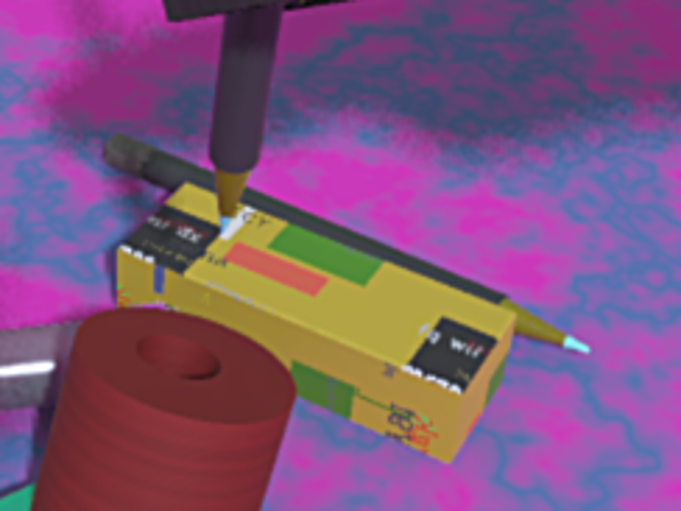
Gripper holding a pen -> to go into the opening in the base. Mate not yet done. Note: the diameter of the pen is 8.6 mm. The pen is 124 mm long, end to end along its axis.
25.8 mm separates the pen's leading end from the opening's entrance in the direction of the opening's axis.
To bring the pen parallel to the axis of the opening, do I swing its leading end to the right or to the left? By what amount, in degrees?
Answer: Left, 5°
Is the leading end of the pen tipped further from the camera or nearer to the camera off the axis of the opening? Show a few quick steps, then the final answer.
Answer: If it were straight, the pen would be seen about 69° from end-on
It's seen about 38° from end-on
Its rear end leans 69 - 38 = 31° nearer to the camera, so its leading end points further from the camera
So: Further
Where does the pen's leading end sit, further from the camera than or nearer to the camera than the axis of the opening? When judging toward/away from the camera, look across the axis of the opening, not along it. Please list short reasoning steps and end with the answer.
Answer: Leading end at (223, 230), opening at (178, 356)
Gap along the axis ≈ 25.8 mm
Pushed straight in, it lands at (185, 363)
Its miss has a component of 4.4 px nearer to the camera
Scale that way ≈ 2.51 px/mm
Offset = 4.4 / 2.51 = 1.8 mm
So: Nearer
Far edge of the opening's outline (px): (183, 338)
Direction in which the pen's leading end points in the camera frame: [-0.04, 0.66, 0.75]
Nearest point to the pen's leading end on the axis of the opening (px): (216, 224)
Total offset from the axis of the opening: 2.3 mm
